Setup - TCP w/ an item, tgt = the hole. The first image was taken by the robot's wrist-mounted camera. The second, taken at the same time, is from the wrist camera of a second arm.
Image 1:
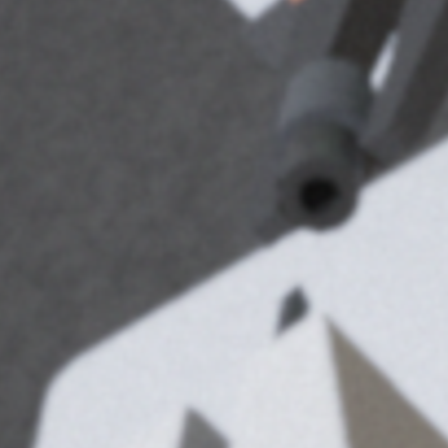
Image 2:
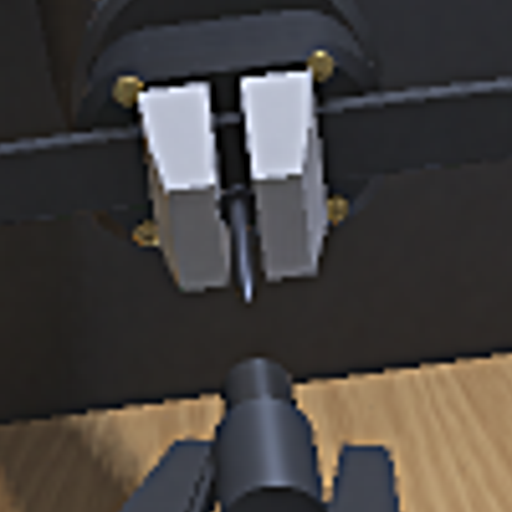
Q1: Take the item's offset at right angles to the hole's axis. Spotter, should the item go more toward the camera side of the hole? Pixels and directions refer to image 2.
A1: No

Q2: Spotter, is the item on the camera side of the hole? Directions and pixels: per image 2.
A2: Yes

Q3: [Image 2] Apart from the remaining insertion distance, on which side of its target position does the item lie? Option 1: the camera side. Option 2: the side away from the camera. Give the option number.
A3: 1
